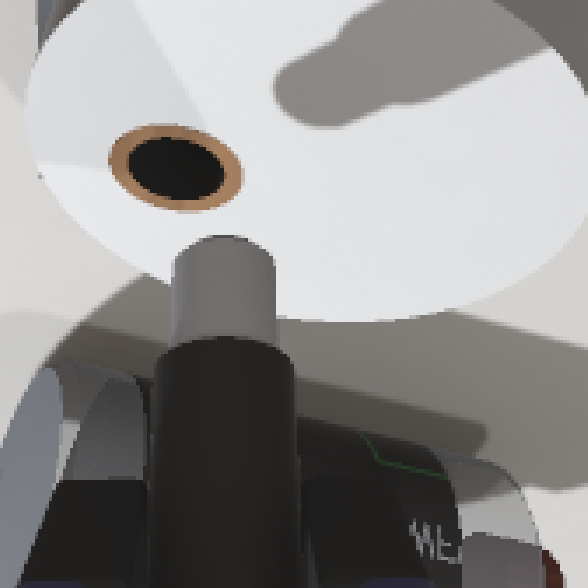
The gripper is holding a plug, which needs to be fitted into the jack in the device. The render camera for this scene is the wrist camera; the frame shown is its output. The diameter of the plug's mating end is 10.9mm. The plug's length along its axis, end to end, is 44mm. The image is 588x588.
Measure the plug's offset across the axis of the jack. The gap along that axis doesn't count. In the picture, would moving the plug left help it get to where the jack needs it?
Yes
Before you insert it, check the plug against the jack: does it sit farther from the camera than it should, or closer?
Closer
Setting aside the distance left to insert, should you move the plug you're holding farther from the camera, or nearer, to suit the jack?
Farther
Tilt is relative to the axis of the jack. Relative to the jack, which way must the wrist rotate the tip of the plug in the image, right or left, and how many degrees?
Right, 8 degrees
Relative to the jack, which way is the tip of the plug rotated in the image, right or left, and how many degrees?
Left, 8 degrees
